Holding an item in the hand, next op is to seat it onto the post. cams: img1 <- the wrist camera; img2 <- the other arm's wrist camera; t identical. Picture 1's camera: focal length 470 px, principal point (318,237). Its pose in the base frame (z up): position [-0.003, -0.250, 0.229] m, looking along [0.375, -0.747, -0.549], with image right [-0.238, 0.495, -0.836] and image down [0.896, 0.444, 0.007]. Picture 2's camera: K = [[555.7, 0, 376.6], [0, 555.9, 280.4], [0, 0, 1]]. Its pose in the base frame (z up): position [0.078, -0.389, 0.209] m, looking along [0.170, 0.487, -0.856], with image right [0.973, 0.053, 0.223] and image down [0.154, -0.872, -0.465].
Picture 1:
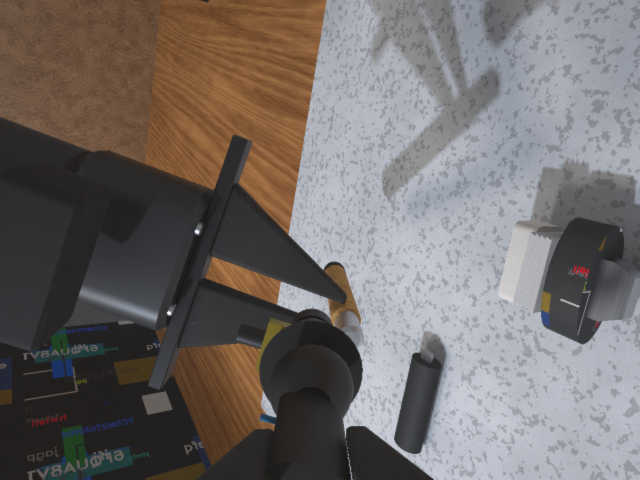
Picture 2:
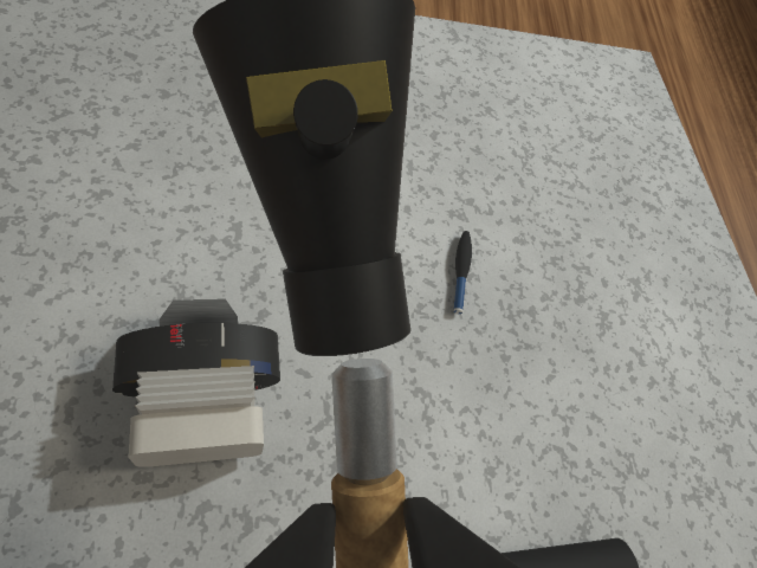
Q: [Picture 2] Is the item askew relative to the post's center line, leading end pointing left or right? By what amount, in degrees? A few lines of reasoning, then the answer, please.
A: Leading end at (353,339)
30 mm back along its center line: (319,111)
If it were straight, that would be at (341,112)
The difference has a component of 21.7 px left
At about 7.77 px/mm, that's 21.7 / 7.77 = 2.8 mm
Its rear end leans asin(2.8 / 30) = 5° that way, so its leading end points right
Final answer: right, 5°
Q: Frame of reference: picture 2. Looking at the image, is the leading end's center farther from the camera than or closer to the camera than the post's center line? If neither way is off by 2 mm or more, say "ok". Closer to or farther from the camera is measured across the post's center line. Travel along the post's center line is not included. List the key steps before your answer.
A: Picture 2: leading end at (353,339), post at (361,362)
Picture 1: leading end at (311,330), post at (350,339)
Let g be the gap along the axis, d the offset away from picture 2's camera, and s the offset to the right in picture 2
s ≈ -1.0 mm
In picture 2 it looks 3.1 mm out along the axis: 0.98 g + 0.22 d = 3.1
In picture 1 it looks -12.6 mm across the axis (right is positive): 0.83 d - 0.56 s = -12.6
Solving: g = 6.7 mm, d = -15.9 mm
Final answer: closer
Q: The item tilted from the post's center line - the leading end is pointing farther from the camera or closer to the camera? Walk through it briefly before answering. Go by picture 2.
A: If it were straight, the item would be seen about 80° from end-on
It's seen about 77° from end-on
Its rear end leans 80 - 77 = 3° closer to the camera, so its leading end points farther from the camera
Final answer: farther
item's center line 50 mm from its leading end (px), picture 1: (311,385)
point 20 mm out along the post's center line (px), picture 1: (356,364)
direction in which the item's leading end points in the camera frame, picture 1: [-0.01, -0.07, 1.00]
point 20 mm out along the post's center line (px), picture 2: (355,240)
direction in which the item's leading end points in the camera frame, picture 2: [0.14, 0.98, 0.13]
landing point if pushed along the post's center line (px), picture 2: (356,389)
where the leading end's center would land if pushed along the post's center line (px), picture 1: (311,323)
